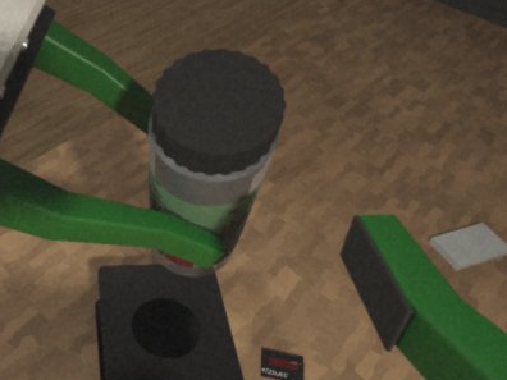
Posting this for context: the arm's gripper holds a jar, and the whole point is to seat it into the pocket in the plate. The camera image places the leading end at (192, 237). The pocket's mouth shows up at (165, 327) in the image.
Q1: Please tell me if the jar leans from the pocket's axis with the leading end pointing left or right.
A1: right

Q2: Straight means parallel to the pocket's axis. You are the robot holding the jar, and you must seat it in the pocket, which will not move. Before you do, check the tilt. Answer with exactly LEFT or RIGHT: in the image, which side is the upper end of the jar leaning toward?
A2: LEFT

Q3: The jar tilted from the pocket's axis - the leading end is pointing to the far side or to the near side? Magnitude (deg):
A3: far side, 18°

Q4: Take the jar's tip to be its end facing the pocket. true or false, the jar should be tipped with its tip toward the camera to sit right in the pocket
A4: true

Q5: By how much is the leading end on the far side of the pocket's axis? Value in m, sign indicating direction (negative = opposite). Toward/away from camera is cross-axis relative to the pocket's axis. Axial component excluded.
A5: 0.000

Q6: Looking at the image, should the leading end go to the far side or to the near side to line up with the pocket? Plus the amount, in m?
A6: 0.000 m

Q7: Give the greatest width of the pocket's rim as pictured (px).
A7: 70 px

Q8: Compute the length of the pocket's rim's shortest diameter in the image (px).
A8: 58 px

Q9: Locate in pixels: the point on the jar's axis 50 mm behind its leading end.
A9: (201, 190)

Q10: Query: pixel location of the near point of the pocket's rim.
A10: (157, 356)

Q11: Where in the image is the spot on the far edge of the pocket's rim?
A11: (174, 300)

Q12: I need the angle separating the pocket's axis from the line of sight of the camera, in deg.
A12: 33°

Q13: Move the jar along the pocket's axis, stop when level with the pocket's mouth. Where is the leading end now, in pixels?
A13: (165, 327)

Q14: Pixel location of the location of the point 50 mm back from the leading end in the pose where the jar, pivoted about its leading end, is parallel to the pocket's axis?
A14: (213, 165)
